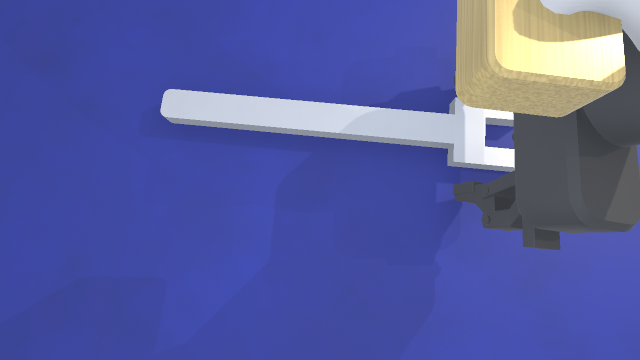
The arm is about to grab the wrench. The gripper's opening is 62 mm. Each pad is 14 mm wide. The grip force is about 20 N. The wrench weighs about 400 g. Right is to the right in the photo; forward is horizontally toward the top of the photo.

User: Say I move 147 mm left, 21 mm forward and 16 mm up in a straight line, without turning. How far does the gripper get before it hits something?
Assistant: All the way
